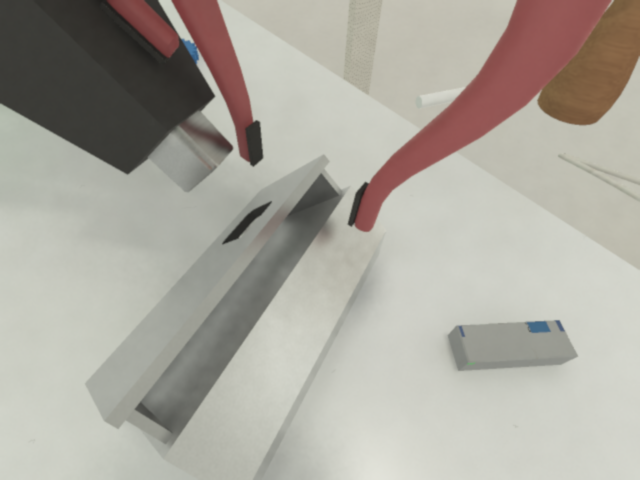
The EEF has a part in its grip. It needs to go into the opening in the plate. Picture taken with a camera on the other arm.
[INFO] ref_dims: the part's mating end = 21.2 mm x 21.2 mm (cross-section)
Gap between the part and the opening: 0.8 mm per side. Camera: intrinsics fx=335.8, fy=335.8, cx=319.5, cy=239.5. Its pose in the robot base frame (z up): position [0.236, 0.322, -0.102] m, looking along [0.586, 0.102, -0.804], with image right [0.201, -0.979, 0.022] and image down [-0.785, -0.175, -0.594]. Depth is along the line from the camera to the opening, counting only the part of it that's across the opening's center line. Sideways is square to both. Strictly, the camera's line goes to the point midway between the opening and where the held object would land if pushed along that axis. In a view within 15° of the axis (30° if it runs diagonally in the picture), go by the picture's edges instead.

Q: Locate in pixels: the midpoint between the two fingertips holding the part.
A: (138, 96)

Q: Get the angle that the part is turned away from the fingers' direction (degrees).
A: 10.2 degrees

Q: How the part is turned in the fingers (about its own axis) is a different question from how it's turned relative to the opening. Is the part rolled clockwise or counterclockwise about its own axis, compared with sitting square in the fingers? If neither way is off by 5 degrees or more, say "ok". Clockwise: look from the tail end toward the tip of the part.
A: ok

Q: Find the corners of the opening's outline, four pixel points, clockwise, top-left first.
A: (249, 211), (274, 199), (242, 236), (220, 245)

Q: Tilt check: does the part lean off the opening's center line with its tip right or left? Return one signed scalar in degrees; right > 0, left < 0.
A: 1.5

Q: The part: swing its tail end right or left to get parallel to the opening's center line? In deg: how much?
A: right, 1.5 degrees

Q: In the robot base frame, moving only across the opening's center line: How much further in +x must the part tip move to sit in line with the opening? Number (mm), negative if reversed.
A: -2.7

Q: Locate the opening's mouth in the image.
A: (246, 222)

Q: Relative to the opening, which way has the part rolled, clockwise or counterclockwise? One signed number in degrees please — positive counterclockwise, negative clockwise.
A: 21.5

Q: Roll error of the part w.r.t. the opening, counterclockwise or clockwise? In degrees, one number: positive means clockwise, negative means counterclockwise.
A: -21.5

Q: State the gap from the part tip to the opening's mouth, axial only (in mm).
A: 25.8 mm

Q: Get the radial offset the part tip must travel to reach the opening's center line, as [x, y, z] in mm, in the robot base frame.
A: [-2.7, 3.3, -2.5]

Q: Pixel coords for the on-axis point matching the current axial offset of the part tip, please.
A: (202, 178)

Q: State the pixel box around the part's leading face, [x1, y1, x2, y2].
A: [185, 146, 235, 194]

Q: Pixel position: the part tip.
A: (211, 170)

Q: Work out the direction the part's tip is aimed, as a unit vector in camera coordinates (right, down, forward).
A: [0.63, 0.67, 0.40]

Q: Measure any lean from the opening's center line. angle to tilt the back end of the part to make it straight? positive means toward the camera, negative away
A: -2.5°

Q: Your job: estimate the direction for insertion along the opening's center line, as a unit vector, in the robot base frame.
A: [-0.21, -0.70, -0.69]

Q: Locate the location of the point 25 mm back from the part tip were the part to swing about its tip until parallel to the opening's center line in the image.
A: (162, 120)

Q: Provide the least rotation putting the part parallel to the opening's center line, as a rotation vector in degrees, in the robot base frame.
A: [-1, 2, -2]

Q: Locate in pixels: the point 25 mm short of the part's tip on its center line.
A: (161, 121)
